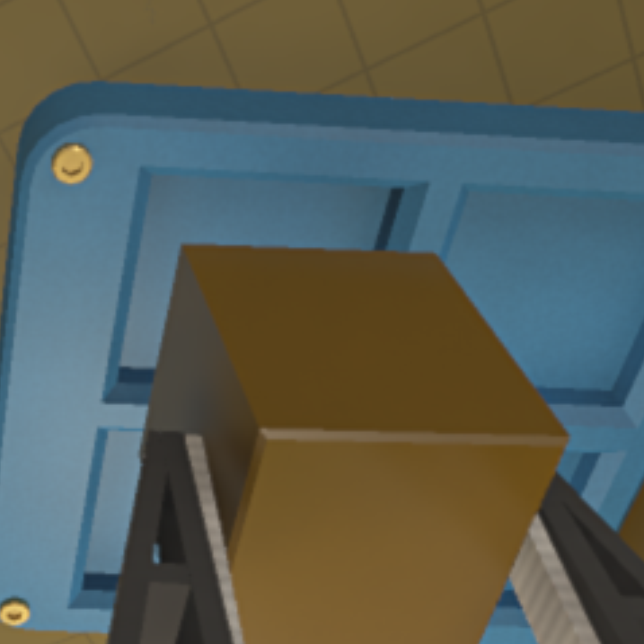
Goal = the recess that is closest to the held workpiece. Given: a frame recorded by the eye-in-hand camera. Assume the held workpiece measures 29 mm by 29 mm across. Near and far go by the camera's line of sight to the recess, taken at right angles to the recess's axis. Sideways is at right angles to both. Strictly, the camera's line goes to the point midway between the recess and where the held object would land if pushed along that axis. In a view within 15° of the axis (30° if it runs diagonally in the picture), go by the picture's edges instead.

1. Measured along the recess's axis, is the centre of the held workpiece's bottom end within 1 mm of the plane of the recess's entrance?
no
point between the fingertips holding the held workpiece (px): (340, 466)
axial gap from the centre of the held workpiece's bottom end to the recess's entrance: 12.5 mm

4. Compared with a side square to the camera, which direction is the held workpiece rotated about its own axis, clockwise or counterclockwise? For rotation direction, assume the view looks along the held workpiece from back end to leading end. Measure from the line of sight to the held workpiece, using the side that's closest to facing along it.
clockwise
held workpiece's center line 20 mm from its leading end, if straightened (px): (316, 462)

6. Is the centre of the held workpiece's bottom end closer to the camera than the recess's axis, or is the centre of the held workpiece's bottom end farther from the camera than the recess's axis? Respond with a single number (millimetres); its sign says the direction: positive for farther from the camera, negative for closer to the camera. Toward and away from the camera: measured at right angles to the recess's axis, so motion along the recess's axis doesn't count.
+0.2

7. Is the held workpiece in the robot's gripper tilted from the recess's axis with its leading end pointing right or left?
left

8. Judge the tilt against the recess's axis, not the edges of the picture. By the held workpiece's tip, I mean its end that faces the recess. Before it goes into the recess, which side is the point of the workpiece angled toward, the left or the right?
It's angled toward the left.
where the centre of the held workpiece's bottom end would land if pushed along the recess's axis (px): (259, 299)
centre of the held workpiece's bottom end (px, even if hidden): (278, 355)
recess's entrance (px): (255, 298)

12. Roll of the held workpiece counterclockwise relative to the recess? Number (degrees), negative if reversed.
-1

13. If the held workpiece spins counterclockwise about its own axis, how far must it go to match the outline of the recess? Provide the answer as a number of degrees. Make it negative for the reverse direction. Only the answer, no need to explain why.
+1
